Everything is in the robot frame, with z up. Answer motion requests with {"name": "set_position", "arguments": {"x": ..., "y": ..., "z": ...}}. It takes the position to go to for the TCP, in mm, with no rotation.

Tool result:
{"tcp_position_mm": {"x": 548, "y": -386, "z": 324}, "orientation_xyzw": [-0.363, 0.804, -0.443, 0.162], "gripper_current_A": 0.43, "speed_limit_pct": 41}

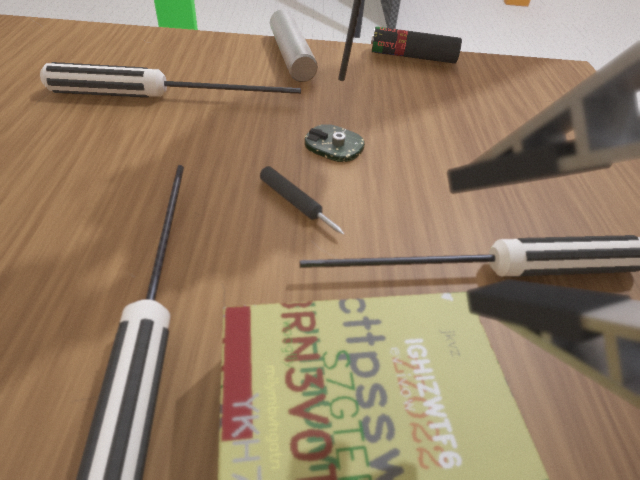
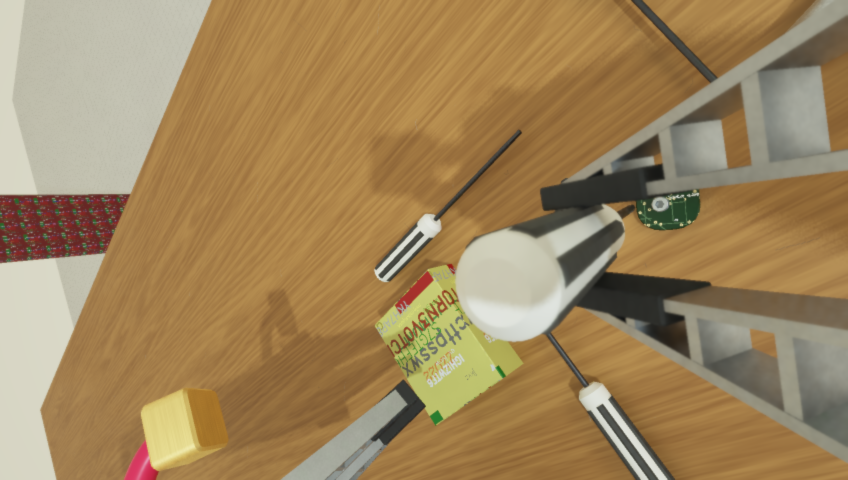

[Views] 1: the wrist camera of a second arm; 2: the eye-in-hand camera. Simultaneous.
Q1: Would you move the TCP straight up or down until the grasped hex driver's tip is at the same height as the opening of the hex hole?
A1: {"name": "set_position", "arguments": {"x": 548, "y": -386, "z": 290}}
